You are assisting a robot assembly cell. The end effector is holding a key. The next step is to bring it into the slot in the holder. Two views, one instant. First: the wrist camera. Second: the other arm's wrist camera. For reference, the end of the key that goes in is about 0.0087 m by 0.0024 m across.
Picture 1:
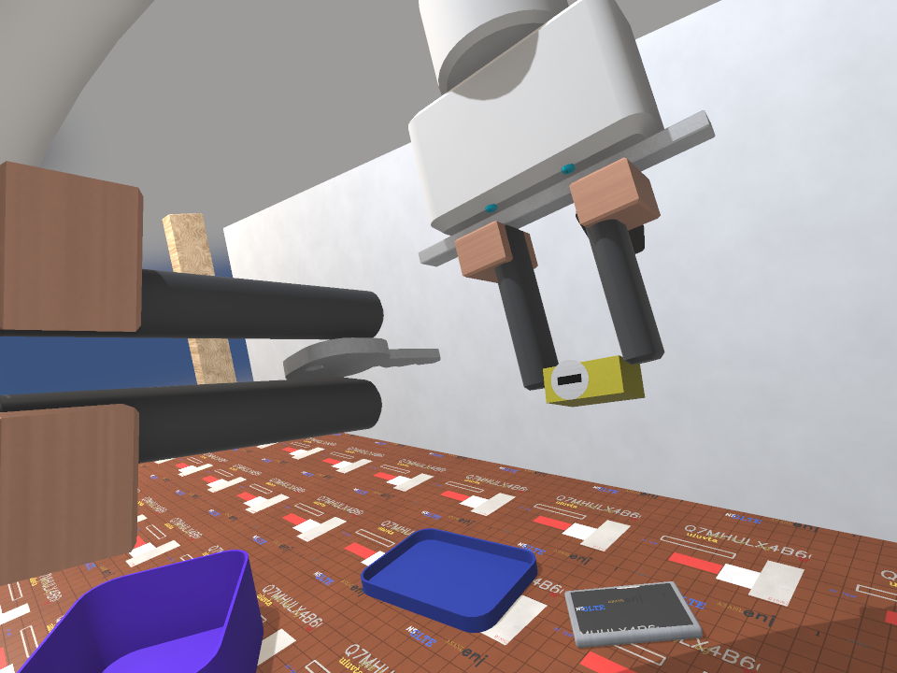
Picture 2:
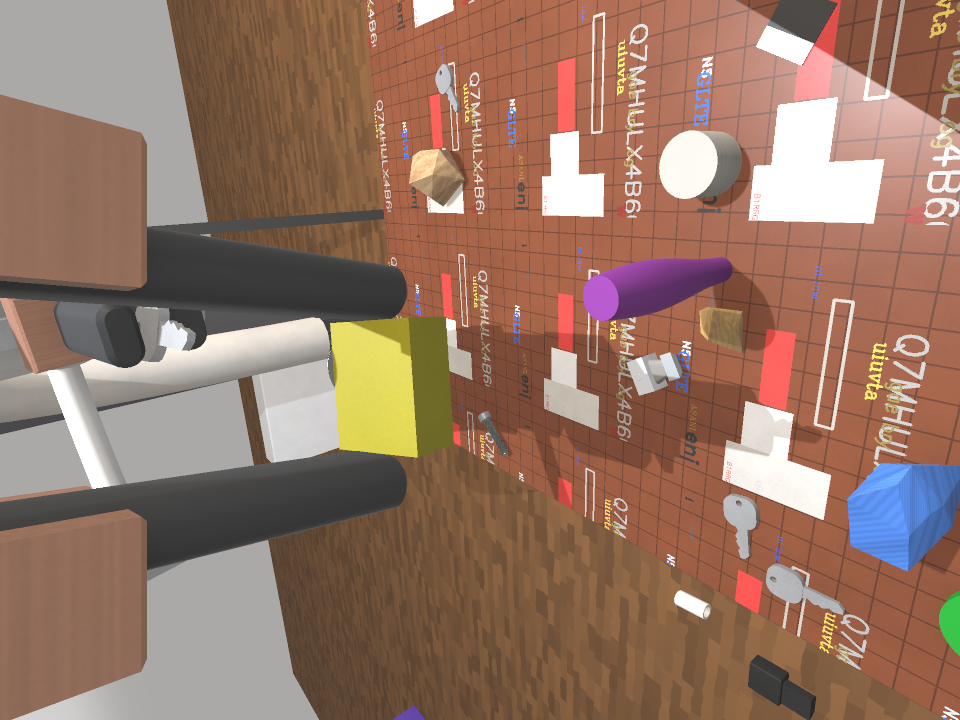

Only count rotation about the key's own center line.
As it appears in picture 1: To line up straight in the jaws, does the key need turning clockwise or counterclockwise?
clockwise
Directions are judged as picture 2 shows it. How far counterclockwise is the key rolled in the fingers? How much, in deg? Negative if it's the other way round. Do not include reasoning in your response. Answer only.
-20.1
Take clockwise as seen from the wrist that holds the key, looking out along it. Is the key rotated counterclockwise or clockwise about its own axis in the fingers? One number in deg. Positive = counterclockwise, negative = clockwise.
20.1
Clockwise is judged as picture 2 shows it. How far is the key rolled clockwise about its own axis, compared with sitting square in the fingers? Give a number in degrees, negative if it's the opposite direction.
20.1
